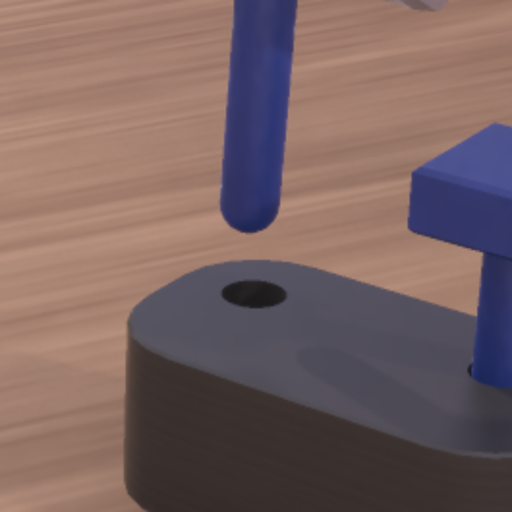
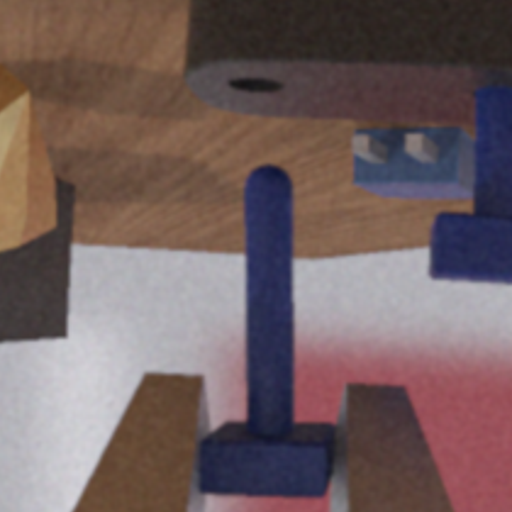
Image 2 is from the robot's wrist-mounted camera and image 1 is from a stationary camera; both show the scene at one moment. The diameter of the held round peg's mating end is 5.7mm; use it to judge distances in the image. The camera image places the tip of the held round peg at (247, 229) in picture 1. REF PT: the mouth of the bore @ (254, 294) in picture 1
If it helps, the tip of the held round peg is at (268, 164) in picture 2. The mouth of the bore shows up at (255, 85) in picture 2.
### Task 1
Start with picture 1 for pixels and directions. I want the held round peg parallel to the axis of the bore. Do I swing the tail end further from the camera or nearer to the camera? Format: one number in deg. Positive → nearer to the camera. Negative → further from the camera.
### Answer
-3.2
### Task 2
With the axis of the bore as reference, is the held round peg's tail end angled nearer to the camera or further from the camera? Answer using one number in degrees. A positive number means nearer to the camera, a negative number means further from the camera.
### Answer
3.2
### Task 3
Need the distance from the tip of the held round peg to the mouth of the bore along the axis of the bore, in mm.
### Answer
8.5
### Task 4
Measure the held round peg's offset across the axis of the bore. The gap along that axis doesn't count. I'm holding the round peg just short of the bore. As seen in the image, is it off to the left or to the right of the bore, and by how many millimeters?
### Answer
To the left, 0.9 mm
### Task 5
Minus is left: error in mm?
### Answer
-0.9 mm
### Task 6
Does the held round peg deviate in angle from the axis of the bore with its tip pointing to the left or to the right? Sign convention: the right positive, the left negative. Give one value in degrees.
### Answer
-1.7
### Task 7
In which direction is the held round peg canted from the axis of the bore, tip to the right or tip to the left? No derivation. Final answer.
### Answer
left
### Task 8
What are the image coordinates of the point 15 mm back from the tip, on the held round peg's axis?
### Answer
(259, 83)
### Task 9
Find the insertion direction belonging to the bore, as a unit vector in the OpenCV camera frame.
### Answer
[0.01, 0.88, 0.48]
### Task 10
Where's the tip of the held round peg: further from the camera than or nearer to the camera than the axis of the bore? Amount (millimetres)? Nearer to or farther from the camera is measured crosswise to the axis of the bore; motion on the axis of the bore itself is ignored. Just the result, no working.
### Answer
3.9 mm nearer
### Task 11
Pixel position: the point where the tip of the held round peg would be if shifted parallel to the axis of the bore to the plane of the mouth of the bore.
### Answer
(243, 310)
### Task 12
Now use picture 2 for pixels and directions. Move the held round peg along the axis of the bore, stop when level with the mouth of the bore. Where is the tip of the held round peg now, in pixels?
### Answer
(272, 94)
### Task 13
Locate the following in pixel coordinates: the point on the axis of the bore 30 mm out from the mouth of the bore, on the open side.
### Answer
(241, 350)
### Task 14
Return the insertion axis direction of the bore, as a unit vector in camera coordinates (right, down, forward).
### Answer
[0.05, -1.00, -0.07]
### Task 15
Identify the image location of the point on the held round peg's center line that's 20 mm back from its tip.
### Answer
(269, 336)
